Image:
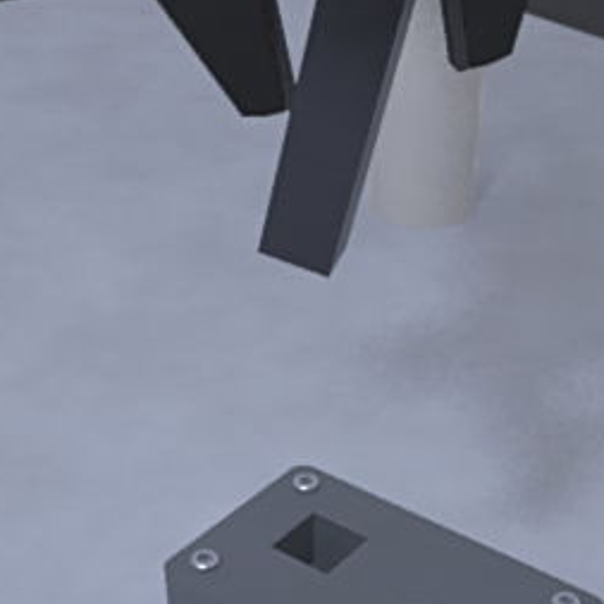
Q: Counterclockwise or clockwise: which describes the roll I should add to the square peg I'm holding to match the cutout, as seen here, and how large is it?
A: Clockwise, 23°.
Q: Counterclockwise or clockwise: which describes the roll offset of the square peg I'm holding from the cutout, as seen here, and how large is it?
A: Counterclockwise, 23°.
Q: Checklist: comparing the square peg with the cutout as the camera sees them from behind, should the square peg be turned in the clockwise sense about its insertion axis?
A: Yes
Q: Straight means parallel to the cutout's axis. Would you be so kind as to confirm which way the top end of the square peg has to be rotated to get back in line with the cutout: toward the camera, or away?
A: Away
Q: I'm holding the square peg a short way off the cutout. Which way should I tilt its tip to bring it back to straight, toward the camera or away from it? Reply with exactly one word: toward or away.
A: toward
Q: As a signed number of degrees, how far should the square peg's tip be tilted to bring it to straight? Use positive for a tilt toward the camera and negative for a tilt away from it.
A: +3°
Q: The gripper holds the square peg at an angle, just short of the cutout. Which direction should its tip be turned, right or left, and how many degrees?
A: Right, 13 degrees
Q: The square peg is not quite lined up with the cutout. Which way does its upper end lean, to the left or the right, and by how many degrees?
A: To the right, 13°
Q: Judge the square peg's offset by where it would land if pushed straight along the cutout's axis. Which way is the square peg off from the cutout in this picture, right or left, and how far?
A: Left, 3 mm
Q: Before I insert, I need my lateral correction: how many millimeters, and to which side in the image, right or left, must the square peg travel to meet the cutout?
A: 3 mm, right
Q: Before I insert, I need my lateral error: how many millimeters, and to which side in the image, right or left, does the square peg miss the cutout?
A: 3 mm, left
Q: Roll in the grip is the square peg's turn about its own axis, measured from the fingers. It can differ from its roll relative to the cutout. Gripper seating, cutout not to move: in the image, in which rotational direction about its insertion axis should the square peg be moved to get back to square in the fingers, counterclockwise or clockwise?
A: Counterclockwise
